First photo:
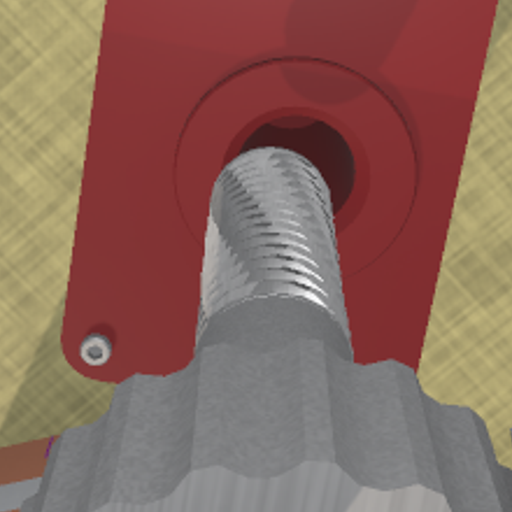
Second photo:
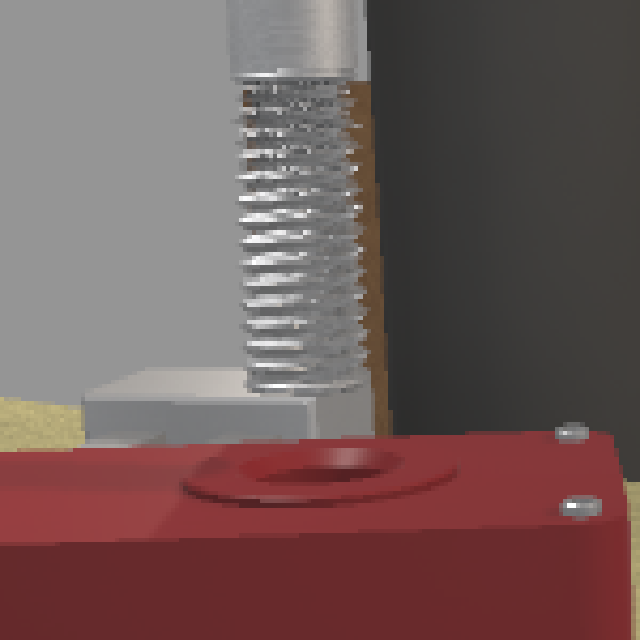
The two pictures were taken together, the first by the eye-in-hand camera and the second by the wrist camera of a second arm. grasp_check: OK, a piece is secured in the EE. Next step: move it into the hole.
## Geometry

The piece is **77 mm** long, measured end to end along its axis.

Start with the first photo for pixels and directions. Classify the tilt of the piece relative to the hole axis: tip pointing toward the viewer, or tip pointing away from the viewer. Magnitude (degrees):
1° toward

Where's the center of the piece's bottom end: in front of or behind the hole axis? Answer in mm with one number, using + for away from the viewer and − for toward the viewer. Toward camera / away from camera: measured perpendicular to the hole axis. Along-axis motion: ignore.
-1

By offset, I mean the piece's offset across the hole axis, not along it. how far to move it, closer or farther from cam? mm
farther, 1 mm

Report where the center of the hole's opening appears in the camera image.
(295, 177)

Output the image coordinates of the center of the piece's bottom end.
(270, 199)

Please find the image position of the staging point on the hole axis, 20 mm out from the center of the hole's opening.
(298, 239)

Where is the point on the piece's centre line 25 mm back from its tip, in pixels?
(271, 295)

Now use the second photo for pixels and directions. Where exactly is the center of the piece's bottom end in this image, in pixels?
(306, 386)

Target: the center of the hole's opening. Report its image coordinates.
(320, 465)

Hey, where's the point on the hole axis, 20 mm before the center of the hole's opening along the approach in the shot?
(311, 309)

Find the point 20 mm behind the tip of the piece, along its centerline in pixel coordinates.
(300, 224)

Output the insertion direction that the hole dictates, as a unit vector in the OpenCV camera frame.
[0.05, 0.99, 0.15]

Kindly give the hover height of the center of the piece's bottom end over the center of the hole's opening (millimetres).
11

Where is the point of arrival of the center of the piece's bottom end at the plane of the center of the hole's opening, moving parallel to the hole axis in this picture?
(311, 472)

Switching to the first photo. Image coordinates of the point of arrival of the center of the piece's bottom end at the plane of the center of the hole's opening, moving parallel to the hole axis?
(270, 169)

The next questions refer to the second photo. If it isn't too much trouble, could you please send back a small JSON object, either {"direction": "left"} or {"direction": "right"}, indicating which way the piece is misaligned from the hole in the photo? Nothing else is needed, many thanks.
{"direction": "left"}

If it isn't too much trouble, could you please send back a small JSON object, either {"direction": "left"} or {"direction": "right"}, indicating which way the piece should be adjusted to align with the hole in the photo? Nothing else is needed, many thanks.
{"direction": "right"}
